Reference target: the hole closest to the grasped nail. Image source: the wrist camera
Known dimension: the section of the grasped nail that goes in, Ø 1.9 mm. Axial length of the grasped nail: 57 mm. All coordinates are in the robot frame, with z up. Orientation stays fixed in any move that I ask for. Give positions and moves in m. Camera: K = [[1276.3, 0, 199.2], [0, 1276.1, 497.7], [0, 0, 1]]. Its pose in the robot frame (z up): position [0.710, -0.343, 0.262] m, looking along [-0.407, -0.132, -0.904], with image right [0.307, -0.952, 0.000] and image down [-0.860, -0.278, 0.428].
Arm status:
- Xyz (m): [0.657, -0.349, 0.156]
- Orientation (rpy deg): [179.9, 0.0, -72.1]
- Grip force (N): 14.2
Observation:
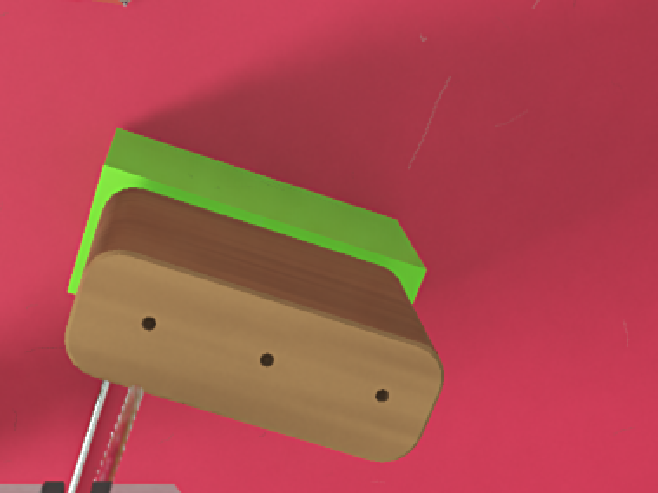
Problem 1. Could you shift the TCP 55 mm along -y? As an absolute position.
[0.657, -0.404, 0.156]
